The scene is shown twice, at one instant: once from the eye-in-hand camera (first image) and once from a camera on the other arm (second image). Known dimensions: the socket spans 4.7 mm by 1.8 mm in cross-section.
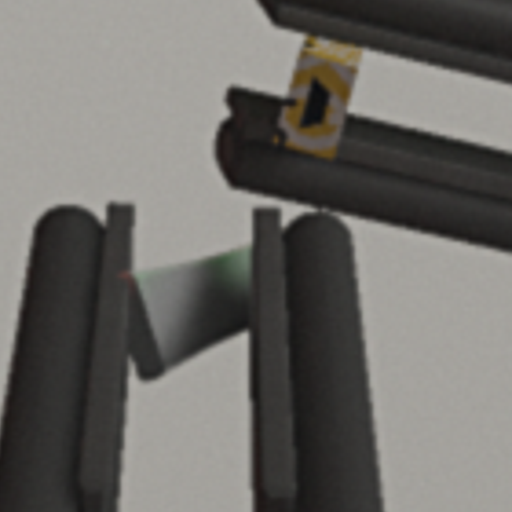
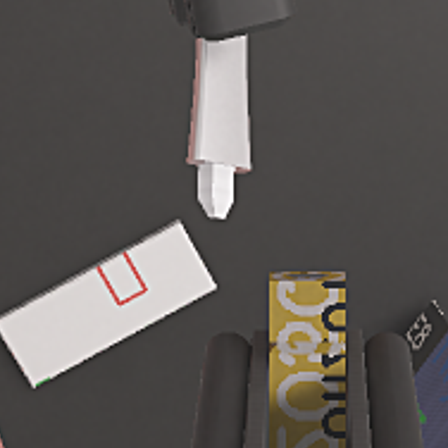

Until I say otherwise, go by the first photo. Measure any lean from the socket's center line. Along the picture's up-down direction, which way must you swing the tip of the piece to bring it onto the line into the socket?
Upward
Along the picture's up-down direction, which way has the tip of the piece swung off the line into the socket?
Downward
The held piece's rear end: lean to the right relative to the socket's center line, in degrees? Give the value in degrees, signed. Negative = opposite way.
-21
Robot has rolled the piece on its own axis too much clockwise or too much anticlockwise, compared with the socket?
anticlockwise
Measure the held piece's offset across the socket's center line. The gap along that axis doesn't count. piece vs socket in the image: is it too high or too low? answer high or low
low
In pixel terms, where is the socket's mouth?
(316, 105)
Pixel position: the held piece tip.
(347, 250)
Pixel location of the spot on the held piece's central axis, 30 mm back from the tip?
(185, 309)
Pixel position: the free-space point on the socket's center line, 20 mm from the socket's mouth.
(300, 156)
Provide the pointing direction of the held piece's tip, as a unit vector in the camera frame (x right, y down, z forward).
[0.45, 0.08, 0.89]
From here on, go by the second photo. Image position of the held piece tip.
(218, 217)
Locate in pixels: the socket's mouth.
(307, 275)
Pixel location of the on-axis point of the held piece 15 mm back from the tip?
(221, 85)
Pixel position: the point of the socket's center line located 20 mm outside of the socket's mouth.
(307, 97)
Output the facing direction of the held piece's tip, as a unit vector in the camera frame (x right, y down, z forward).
[0.00, 0.94, -0.35]
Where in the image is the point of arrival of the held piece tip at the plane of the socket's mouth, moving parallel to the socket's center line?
(218, 286)
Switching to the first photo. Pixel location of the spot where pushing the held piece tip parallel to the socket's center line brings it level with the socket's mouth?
(351, 228)
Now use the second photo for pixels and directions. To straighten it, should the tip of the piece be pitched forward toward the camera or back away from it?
The tip should be pitched back away from the camera.
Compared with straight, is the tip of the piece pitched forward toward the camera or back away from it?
The tip is pitched forward toward the camera.
